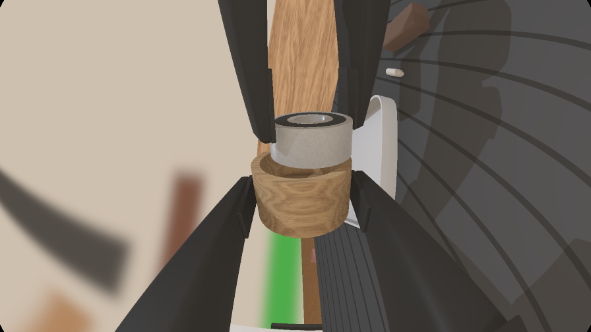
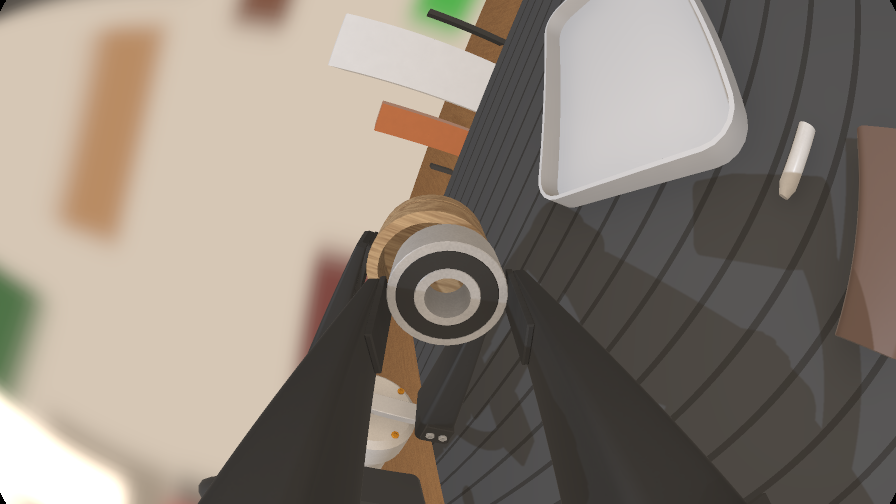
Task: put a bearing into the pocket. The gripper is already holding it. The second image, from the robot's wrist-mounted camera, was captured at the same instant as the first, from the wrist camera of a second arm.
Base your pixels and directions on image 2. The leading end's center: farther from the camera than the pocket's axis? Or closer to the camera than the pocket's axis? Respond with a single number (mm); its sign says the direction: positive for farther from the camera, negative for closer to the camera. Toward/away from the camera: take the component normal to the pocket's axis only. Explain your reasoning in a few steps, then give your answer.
Image 2: leading end at (446, 275), pocket at (430, 274)
Image 1: leading end at (311, 151), pocket at (301, 159)
Let g be the gap along the axis, d the offset away from image 2's camera, and s the offset to the right in image 2
s ≈ 6.1 mm
In image 2 it looks 0.2 mm out along the axis: 0.44 g + 0.9 d - 0.05 s = 0.2
In image 1 it looks 3.8 mm out along the axis: 0.93 g - 0.35 d + 0.13 s = 3.8
Solving: g = 2.9 mm, d = -0.9 mm
So: -0.9

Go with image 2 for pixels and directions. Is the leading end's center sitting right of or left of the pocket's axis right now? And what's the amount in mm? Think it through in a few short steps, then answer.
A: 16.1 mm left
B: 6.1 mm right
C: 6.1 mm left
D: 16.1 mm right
Leading end at (446, 275), pocket at (430, 274)
Gap along the axis ≈ 2.9 mm
Pushed straight in, it lands at (446, 271)
Its miss has a component of 15.5 px right
Scale that way ≈ 2.54 px/mm
Offset = 15.5 / 2.54 = 6.1 mm
So: B
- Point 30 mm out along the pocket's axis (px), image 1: (297, 99)
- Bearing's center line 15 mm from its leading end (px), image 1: (310, 122)
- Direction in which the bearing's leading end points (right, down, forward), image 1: [0.05, 0.91, 0.42]
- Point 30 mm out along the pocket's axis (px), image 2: (428, 316)
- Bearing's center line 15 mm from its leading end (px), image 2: (447, 295)
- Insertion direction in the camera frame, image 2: [-0.03, -0.38, 0.93]
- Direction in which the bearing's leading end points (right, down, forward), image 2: [-0.03, -0.40, 0.92]
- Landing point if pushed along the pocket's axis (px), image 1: (311, 156)
